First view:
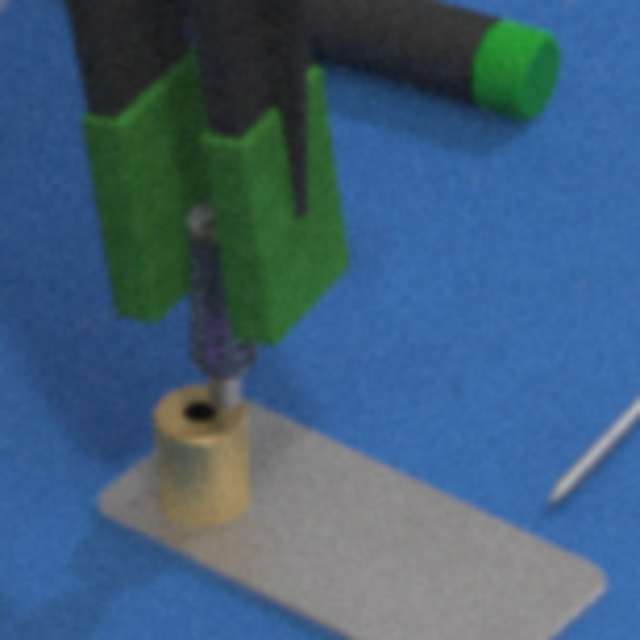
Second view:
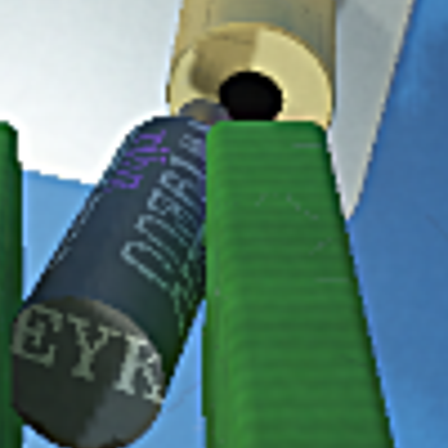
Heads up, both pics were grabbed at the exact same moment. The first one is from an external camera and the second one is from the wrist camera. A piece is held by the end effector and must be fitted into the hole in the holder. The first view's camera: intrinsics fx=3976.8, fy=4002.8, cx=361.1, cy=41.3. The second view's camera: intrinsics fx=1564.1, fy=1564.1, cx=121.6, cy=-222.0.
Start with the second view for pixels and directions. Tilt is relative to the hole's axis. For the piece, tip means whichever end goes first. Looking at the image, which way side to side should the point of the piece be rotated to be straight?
Left

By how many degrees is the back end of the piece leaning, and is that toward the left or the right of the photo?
8°, toward the left.

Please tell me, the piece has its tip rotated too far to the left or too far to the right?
Too far to the right.

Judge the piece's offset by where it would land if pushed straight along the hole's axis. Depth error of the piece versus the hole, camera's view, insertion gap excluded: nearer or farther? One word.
farther

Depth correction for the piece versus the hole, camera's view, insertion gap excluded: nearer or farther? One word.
nearer

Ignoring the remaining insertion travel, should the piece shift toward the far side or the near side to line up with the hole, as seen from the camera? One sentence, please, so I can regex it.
It should shift toward the near side.

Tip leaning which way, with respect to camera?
Away from the camera.

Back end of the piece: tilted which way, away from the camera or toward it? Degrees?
Toward the camera, 8°

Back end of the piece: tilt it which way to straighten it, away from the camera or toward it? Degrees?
Away from the camera, 8°

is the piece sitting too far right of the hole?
no
